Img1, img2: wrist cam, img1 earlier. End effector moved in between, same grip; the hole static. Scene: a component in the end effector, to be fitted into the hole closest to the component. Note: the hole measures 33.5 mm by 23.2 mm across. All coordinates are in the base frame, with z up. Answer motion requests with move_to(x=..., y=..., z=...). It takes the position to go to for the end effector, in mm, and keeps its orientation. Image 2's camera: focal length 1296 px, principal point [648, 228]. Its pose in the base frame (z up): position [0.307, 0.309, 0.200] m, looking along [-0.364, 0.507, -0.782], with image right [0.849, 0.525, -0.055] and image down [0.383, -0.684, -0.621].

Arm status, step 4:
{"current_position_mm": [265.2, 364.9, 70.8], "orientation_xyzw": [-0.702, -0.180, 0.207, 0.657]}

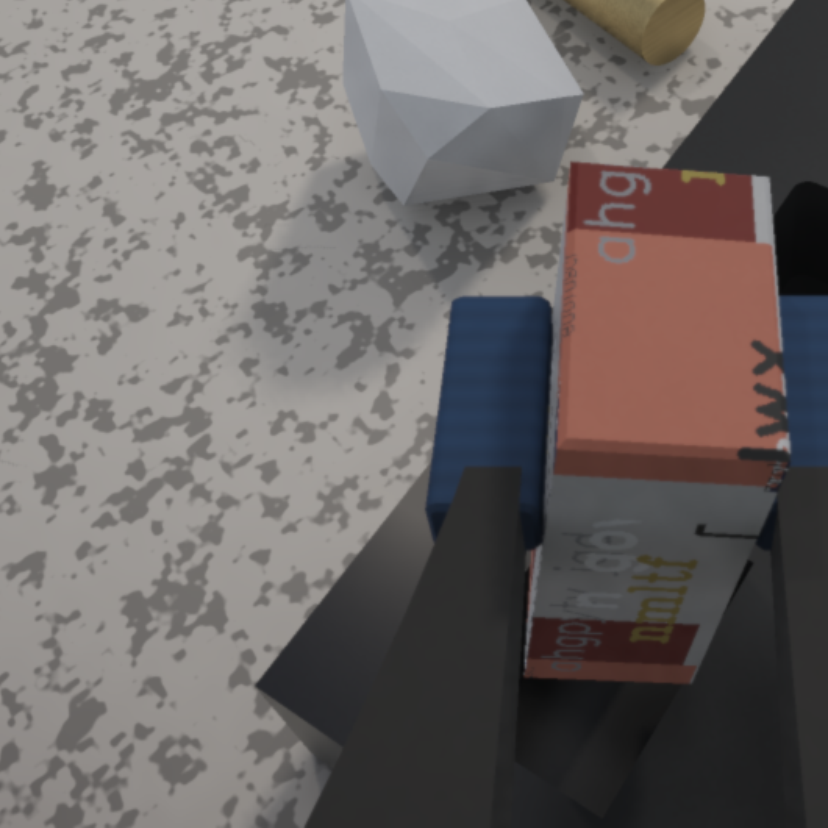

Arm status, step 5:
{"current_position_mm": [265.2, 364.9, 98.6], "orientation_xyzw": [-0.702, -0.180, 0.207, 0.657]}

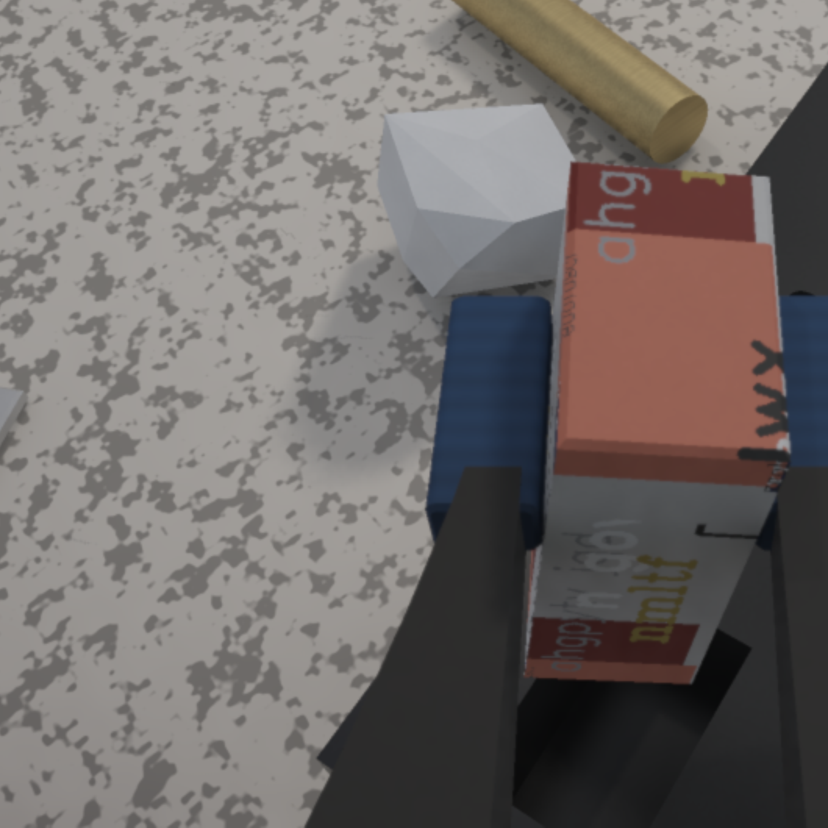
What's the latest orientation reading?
[-0.702, -0.180, 0.207, 0.657]
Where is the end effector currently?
[265.2, 364.9, 98.6]
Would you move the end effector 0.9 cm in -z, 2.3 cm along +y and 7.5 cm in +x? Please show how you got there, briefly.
Now at [265.2, 364.9, 98.6]
Move by [75.0, 23.0, -9.0]
x: 265.2 + 75.0 = 340.2
y: 364.9 + 23.0 = 387.9
z: 98.6 - 9.0 = 89.6
Answer: move_to(x=340.2, y=387.9, z=89.6)
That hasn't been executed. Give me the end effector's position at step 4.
[265.2, 364.9, 70.8]
